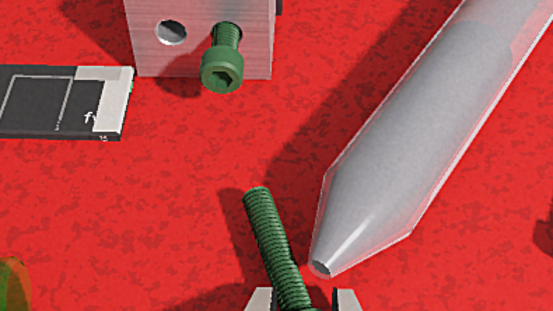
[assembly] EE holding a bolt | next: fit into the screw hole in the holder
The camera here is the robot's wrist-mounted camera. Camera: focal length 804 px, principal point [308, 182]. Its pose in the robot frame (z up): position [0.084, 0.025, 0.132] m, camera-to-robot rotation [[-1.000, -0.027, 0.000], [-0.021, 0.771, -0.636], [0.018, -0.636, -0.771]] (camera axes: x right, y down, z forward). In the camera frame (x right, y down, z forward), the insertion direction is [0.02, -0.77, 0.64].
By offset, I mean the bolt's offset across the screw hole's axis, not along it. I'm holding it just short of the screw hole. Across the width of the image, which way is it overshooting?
To the right.
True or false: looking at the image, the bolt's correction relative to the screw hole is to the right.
False
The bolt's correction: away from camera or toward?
Toward the camera.
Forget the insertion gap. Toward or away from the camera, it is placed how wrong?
Too far away from the camera
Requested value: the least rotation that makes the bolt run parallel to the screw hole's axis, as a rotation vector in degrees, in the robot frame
[0, 0, -19]
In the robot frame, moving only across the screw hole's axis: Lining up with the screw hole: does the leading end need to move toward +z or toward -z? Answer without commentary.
+z
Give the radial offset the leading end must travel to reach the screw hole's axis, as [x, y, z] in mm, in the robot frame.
[21.0, 0.0, 8.4]
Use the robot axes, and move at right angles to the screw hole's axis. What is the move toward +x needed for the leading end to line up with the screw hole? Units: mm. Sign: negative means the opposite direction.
21.0
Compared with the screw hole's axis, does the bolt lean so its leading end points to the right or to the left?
Left
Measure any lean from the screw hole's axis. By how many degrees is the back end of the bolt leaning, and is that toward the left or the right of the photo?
19°, toward the right.
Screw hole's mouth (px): [171, 32]
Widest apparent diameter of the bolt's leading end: 29 px
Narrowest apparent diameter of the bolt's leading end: 18 px
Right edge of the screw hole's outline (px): [185, 34]
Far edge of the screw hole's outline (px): [170, 43]
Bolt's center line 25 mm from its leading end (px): [293, 298]
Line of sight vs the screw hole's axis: 41°
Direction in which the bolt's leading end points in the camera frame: [-0.31, -0.74, 0.60]
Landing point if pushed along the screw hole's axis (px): [266, 63]
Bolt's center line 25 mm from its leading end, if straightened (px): [247, 304]
